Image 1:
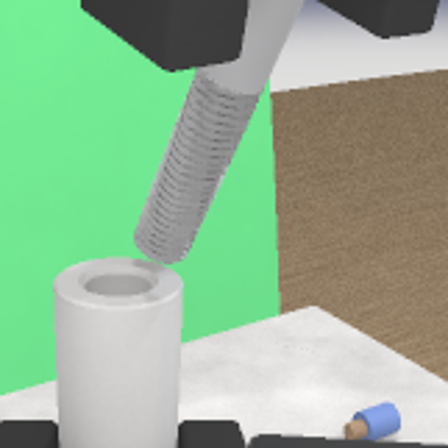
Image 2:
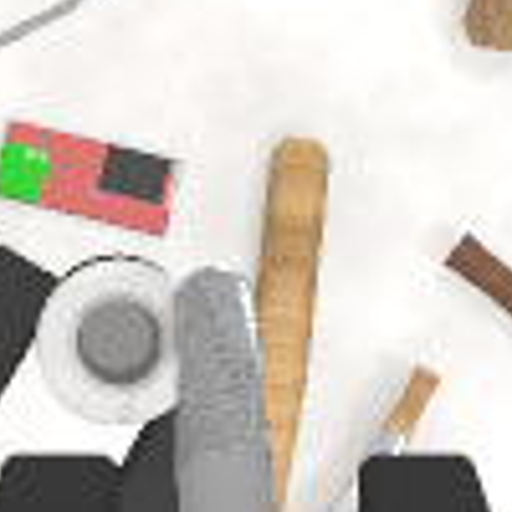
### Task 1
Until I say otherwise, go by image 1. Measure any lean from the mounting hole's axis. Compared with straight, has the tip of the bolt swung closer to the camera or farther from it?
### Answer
farther
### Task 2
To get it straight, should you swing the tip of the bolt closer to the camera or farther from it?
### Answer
closer
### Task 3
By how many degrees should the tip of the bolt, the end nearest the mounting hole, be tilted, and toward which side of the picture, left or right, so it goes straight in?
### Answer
14° to the right
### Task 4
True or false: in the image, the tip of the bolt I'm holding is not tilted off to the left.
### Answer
False
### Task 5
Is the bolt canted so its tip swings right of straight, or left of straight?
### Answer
Left
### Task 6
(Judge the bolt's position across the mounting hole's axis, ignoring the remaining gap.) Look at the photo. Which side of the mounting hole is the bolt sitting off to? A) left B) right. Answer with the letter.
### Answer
B
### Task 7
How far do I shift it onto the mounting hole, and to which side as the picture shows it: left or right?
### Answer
6 mm to the left
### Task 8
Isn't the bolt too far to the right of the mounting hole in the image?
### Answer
Yes
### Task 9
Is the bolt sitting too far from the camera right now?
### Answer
Yes
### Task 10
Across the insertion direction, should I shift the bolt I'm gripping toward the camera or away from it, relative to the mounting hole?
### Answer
I should shift it toward the camera.
